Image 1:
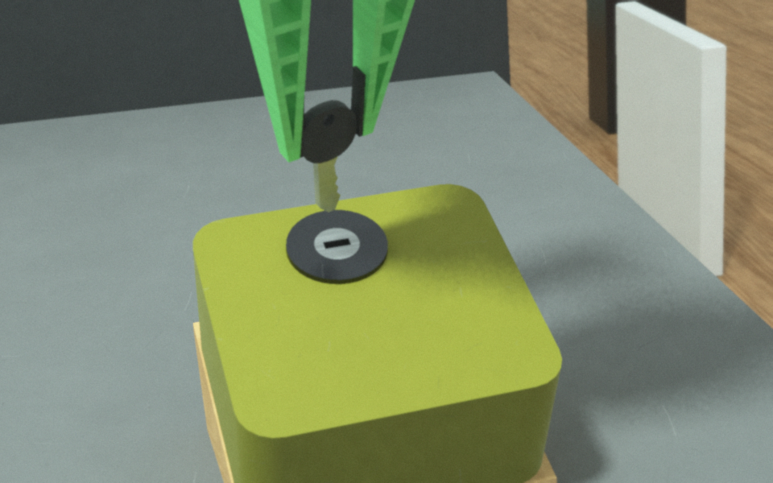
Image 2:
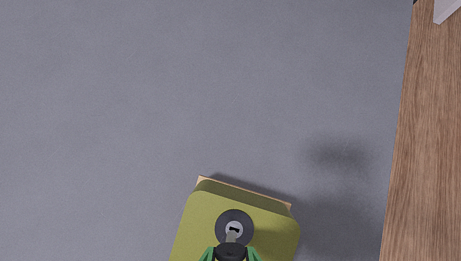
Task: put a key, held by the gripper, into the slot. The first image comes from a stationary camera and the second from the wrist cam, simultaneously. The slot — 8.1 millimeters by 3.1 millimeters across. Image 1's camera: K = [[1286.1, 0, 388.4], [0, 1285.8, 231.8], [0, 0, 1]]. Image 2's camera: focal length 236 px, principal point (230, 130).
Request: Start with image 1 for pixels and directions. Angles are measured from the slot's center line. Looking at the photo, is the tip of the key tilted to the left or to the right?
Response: To the right.
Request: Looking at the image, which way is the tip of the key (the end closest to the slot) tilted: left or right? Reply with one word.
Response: right
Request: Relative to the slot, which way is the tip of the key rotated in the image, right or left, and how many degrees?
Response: Right, 3 degrees
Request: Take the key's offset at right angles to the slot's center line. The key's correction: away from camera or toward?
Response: Toward the camera.
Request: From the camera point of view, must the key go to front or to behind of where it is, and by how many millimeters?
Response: To front, 2.2 mm
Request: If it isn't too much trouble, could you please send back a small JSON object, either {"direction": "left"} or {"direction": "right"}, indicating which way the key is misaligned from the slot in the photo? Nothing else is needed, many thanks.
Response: {"direction": "left"}
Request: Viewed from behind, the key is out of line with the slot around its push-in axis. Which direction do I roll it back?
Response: Clockwise
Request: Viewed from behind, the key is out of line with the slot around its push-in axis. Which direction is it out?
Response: Counterclockwise
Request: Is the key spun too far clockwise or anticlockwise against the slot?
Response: anticlockwise
